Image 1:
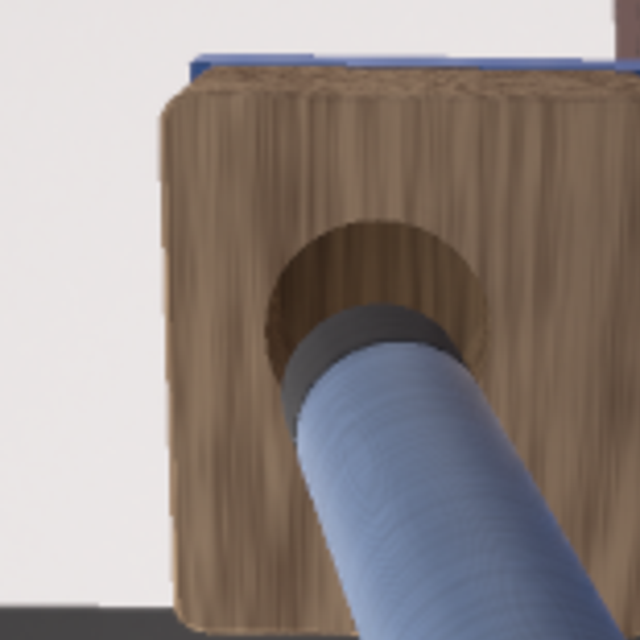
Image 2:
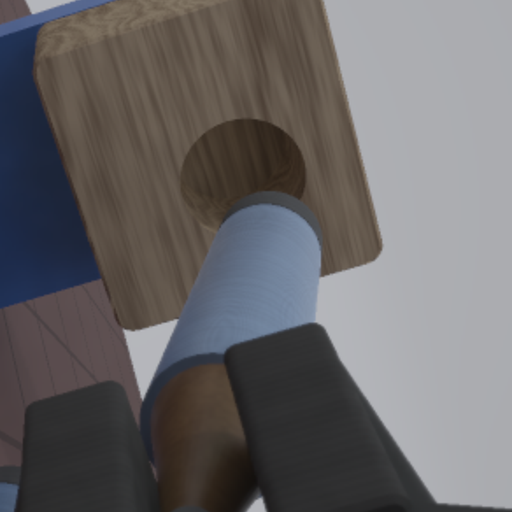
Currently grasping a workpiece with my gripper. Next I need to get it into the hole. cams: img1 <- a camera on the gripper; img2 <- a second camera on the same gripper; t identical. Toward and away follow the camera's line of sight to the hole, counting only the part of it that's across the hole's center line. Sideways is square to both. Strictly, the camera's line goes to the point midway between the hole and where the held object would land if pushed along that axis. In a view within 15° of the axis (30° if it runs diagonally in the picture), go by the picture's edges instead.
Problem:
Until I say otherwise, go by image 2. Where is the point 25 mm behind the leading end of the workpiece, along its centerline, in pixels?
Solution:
(257, 286)
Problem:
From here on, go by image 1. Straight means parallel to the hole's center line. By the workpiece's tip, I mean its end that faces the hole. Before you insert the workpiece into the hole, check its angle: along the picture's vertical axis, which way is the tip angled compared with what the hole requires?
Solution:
Up
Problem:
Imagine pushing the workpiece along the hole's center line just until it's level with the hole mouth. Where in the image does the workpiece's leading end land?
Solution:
(377, 323)
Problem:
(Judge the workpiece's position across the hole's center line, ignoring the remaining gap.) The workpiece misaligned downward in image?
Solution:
No
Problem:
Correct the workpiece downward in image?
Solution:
Yes
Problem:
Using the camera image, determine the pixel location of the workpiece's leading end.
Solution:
(372, 387)
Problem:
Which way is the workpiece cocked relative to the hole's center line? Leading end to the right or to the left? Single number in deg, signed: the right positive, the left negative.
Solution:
-11
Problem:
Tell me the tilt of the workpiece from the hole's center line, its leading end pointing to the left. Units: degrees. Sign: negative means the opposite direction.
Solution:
+11
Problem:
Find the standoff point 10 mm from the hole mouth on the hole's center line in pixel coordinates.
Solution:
(376, 355)
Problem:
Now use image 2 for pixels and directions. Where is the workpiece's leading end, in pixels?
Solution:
(270, 239)
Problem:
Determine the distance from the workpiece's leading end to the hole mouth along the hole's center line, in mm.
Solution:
28
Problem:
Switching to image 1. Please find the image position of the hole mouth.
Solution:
(378, 334)
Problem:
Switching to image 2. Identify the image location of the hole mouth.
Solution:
(243, 179)
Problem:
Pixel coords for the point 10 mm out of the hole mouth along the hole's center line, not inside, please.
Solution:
(251, 197)
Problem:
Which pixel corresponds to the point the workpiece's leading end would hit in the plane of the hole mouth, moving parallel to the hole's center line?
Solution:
(244, 184)
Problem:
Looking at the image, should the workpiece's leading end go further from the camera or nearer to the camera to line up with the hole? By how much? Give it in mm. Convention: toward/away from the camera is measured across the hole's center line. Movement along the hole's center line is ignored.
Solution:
1 mm nearer
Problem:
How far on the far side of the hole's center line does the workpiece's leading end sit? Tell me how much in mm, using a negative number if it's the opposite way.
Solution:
+1
